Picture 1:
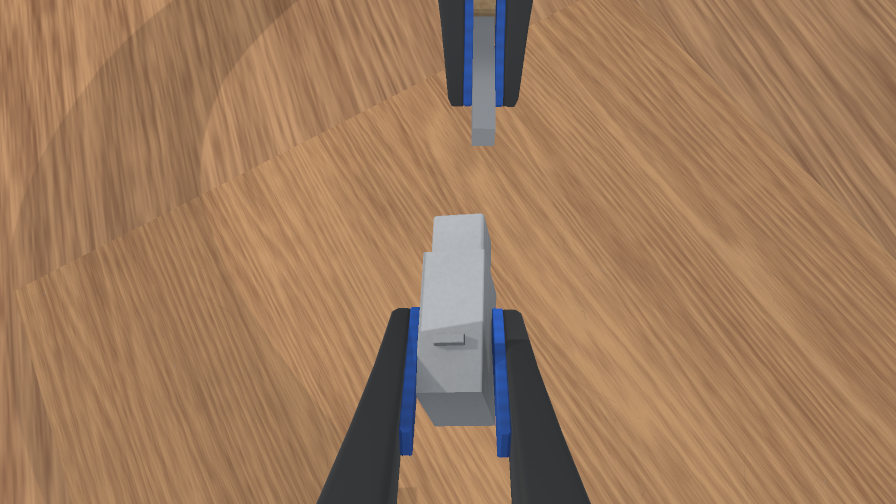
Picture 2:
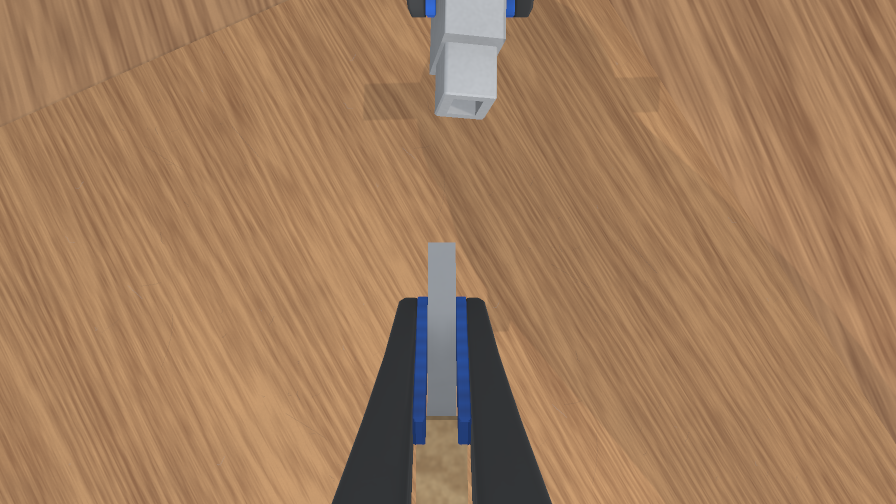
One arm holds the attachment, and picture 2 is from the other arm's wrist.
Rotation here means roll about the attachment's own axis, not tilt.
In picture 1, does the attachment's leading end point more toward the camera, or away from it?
Away

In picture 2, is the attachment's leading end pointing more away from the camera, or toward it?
Toward

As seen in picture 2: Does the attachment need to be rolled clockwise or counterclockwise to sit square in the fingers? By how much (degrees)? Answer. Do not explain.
10 degrees counterclockwise

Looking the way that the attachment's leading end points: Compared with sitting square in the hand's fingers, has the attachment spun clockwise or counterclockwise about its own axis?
Counterclockwise
